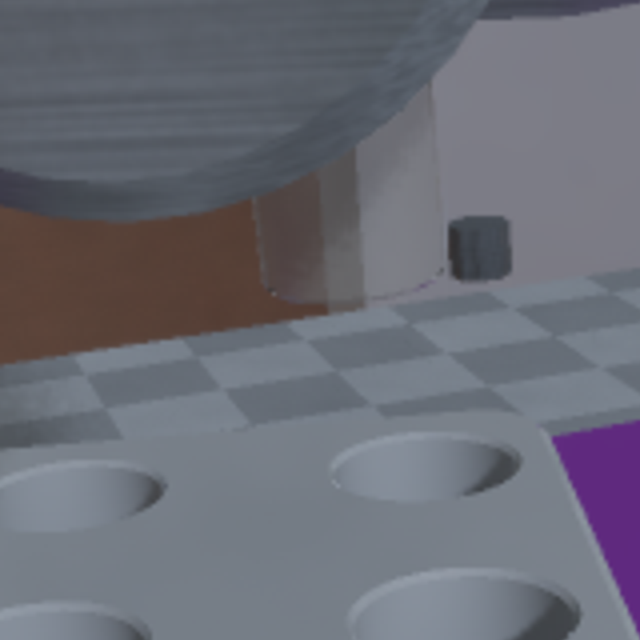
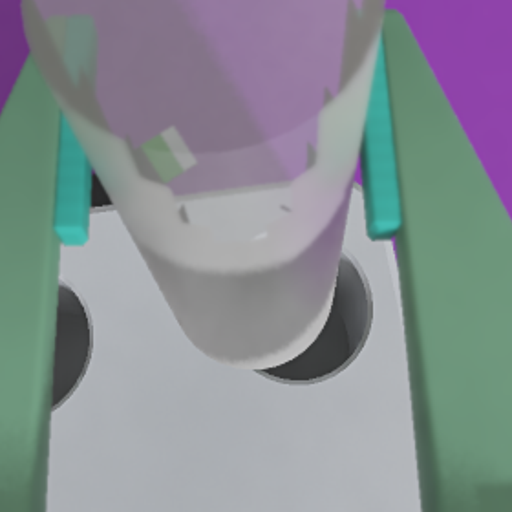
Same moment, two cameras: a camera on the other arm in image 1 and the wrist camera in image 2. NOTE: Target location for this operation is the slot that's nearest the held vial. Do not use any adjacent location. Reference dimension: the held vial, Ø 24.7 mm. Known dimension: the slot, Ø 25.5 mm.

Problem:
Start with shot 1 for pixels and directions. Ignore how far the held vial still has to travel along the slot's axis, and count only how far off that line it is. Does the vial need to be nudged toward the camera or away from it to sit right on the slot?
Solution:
Away from it
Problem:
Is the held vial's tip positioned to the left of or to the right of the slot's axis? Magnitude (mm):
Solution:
Left, 7.9 mm
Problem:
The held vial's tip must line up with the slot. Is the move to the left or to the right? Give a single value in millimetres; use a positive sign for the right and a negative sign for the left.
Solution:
7.9
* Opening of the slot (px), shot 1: (424, 464)
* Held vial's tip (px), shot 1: (355, 280)
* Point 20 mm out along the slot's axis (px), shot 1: (416, 327)
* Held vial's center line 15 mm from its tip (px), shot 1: (344, 170)
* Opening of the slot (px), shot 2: (295, 303)
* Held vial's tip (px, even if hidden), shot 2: (251, 284)
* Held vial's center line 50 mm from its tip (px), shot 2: (234, 182)
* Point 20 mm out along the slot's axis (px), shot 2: (299, 277)
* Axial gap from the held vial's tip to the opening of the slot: 27.7 mm
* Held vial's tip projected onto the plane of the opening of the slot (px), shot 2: (252, 318)
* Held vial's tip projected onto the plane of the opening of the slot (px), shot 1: (368, 473)
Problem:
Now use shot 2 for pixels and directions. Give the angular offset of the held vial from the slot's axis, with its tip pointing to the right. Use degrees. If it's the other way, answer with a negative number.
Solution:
2
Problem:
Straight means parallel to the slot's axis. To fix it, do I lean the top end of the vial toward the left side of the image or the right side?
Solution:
Right side
